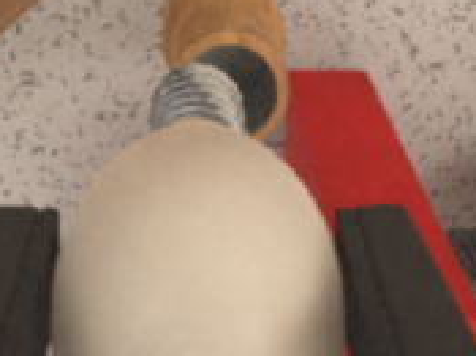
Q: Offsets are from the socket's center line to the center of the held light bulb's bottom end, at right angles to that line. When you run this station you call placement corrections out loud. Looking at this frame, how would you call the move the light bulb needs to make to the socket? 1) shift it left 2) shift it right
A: 2
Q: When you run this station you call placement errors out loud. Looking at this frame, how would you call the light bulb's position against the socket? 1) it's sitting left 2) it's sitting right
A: 1
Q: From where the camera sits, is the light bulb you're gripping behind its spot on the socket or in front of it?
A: Behind
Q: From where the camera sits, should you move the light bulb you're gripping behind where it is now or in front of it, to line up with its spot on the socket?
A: In front
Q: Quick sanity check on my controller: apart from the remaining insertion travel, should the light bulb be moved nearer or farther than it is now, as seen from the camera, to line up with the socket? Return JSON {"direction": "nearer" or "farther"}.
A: {"direction": "nearer"}
